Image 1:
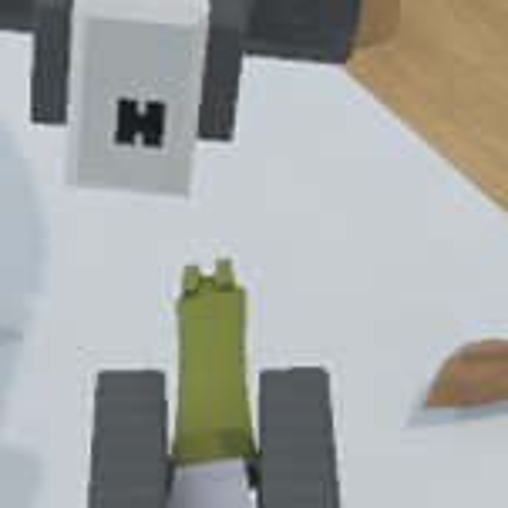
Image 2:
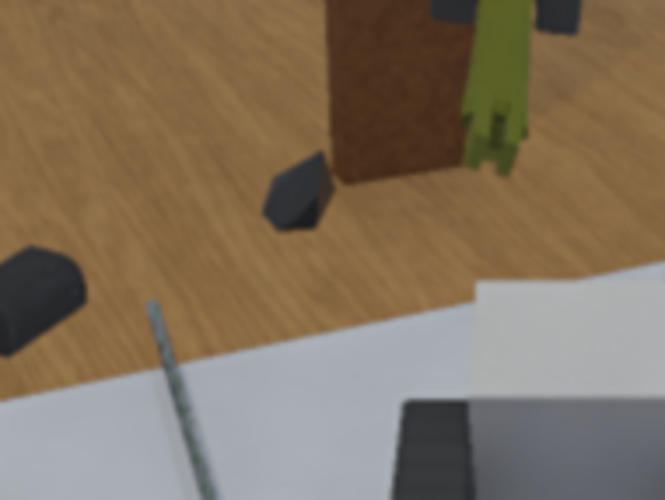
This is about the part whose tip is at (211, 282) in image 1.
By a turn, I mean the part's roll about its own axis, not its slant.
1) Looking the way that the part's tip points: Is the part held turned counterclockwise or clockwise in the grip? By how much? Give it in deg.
counterclockwise, 10°

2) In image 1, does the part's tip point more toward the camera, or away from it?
away
